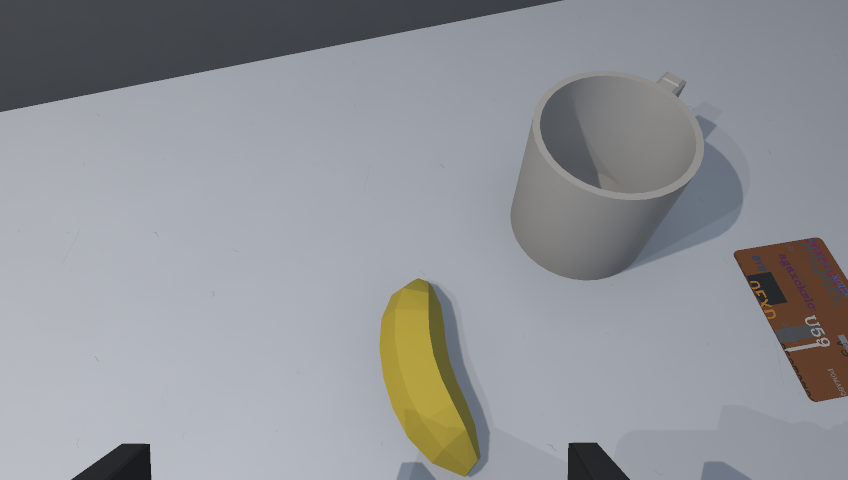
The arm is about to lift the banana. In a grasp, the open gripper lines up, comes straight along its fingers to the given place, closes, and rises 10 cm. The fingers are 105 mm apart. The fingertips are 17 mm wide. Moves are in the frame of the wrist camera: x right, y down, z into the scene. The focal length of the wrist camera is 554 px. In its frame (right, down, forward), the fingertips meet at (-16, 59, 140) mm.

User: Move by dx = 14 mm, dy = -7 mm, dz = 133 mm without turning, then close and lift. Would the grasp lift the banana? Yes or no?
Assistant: Yes
